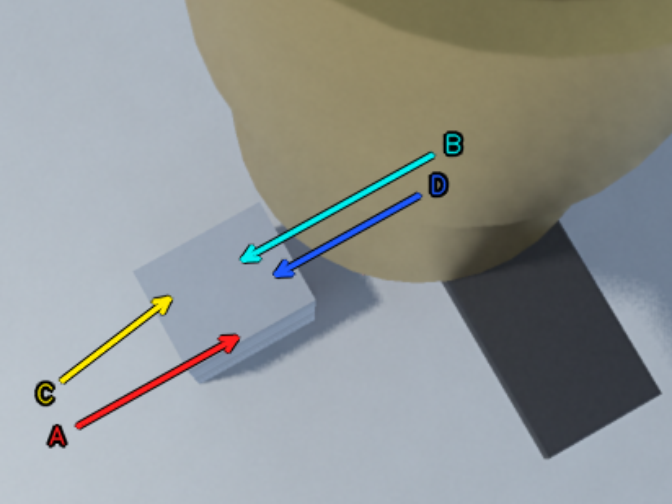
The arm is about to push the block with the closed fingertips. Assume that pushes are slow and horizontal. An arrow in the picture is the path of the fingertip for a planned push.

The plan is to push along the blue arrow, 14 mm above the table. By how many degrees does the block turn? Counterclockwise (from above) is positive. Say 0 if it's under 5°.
0
